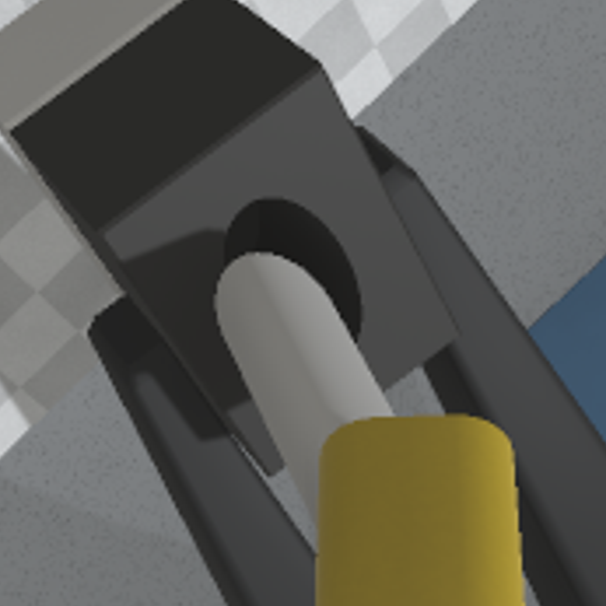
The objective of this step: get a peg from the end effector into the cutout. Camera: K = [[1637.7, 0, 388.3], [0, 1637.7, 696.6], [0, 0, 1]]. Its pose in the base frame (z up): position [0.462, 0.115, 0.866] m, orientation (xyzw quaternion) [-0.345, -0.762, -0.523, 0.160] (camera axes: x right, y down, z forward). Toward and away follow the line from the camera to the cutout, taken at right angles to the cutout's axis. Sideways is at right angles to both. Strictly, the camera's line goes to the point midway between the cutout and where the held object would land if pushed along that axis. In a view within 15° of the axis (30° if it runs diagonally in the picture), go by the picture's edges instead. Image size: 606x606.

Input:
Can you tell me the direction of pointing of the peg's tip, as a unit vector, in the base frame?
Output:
[-0.19, 0.25, -0.95]
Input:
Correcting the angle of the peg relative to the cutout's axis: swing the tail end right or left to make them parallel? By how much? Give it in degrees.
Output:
Right, 11 degrees
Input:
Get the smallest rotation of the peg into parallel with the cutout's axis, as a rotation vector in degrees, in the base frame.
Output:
[5, -10, -4]
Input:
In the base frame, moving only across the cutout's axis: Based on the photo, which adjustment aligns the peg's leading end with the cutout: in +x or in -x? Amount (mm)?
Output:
-x, 3.3 mm
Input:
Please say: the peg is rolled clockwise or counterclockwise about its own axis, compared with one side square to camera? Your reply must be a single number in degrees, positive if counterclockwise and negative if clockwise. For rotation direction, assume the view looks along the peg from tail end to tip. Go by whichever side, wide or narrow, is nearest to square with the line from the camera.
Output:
5
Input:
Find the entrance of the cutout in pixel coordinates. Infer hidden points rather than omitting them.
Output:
(295, 288)
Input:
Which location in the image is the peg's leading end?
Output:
(279, 322)
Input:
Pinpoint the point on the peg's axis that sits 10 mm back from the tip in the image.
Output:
(313, 388)
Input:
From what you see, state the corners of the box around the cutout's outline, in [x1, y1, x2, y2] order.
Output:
[223, 197, 361, 372]
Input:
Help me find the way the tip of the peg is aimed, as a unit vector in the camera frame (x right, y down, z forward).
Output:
[-0.35, -0.73, 0.58]
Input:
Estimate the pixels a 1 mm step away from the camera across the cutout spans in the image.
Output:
8.7
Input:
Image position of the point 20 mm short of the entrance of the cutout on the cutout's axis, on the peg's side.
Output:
(389, 382)
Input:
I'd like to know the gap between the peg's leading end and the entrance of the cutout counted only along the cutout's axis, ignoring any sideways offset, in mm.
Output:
3.6 mm
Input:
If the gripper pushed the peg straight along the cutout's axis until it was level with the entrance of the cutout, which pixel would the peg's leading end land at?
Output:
(264, 306)
